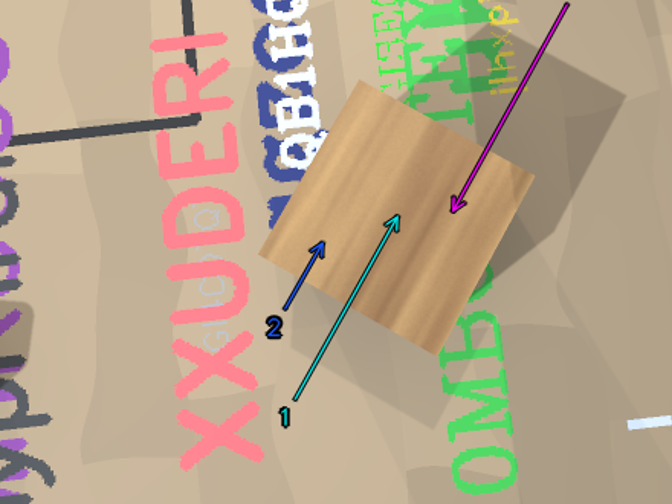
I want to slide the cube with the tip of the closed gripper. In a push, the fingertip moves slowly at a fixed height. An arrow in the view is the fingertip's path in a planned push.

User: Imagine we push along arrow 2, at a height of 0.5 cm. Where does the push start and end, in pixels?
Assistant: From (285, 308) to (322, 243)

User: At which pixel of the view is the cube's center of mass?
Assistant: (399, 219)

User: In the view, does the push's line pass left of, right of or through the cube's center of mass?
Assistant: Left of it

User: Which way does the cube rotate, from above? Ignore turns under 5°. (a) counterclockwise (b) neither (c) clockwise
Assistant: c
